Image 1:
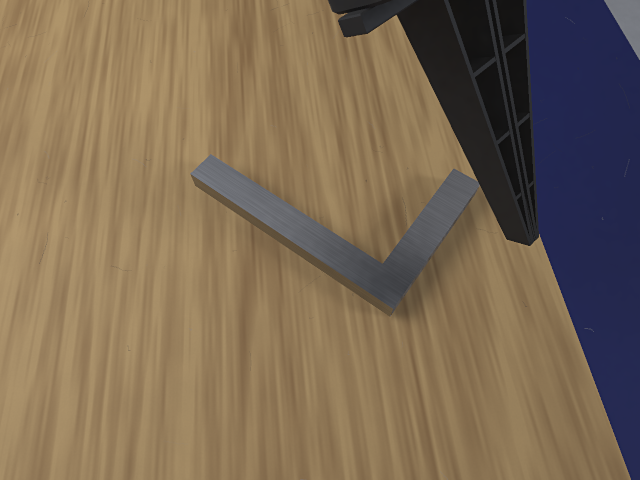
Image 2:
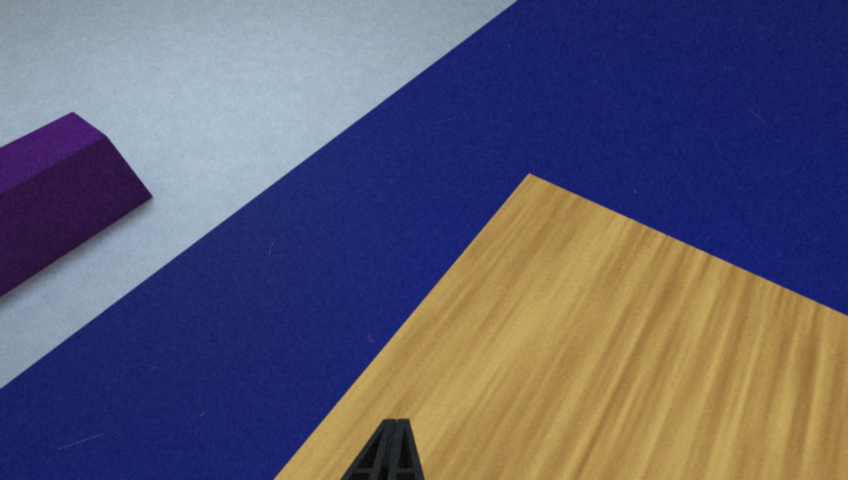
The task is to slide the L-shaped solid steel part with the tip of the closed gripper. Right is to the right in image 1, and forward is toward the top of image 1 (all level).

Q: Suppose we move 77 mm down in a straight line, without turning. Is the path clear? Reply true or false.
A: false
